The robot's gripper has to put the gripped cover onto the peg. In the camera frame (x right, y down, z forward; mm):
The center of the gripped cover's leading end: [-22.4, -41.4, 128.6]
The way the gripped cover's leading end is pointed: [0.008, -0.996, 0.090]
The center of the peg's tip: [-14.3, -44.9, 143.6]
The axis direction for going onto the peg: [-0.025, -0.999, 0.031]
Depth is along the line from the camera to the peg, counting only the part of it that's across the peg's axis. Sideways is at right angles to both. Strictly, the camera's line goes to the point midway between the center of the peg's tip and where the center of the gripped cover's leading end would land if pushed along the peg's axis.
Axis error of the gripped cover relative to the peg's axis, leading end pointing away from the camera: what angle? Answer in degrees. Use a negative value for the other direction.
3

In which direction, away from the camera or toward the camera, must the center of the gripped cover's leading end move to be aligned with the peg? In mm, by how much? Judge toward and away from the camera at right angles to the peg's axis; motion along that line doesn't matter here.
Away, 13.8 mm

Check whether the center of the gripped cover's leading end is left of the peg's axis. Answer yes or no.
Yes

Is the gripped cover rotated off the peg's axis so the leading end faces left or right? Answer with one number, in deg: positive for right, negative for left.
2
